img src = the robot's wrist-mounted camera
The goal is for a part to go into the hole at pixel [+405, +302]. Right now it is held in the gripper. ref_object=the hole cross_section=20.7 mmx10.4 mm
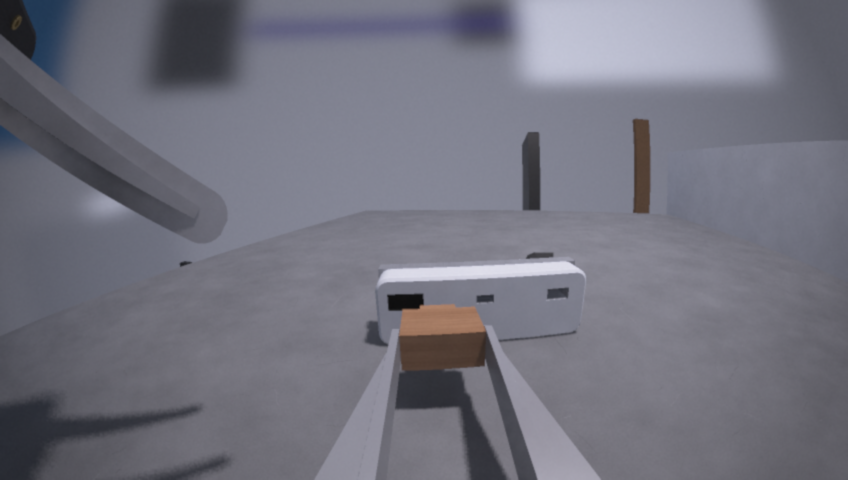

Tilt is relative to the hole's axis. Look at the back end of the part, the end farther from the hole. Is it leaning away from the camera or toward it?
Toward it
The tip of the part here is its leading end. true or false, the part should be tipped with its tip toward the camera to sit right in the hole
true
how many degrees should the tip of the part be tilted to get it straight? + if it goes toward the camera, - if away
+2°
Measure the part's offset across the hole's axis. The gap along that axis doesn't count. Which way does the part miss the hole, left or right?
right
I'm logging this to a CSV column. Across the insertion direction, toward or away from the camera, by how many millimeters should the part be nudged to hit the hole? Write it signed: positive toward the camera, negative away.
-1.2
